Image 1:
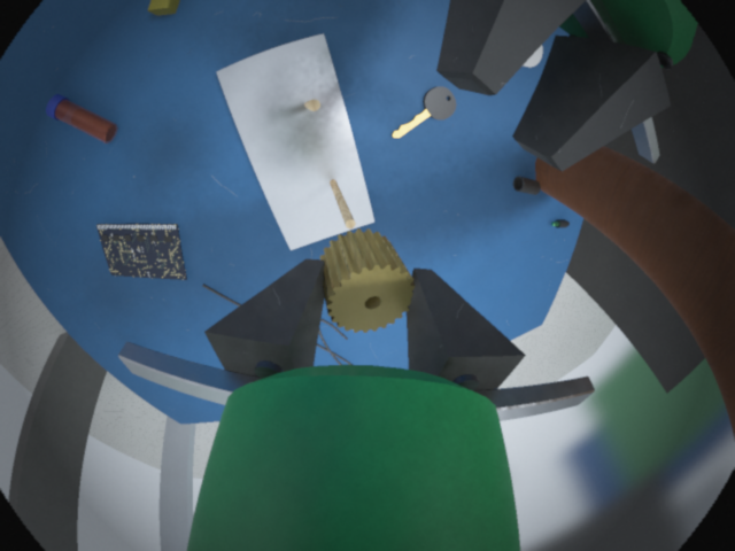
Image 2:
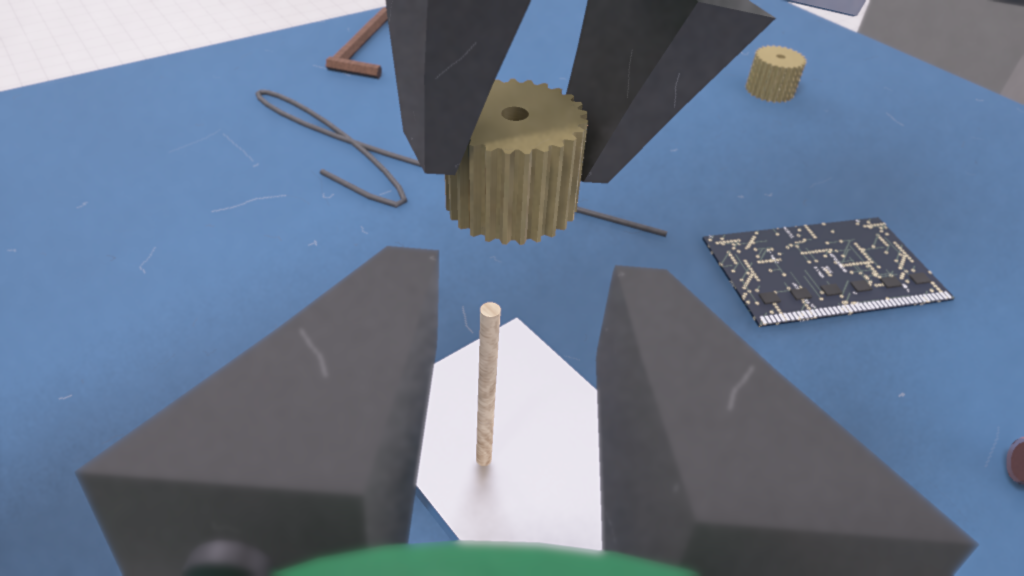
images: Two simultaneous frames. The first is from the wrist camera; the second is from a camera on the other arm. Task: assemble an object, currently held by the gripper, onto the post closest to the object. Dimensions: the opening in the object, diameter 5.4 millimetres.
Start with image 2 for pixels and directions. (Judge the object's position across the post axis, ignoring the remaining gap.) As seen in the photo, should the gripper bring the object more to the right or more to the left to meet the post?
It should bring it more to the left.

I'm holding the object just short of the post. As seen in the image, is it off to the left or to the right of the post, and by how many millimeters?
To the right, 3.4 mm

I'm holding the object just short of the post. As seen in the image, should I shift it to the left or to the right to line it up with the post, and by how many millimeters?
To the left, 3.4 mm

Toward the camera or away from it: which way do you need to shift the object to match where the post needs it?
Toward

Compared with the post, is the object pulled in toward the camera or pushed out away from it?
Pushed out
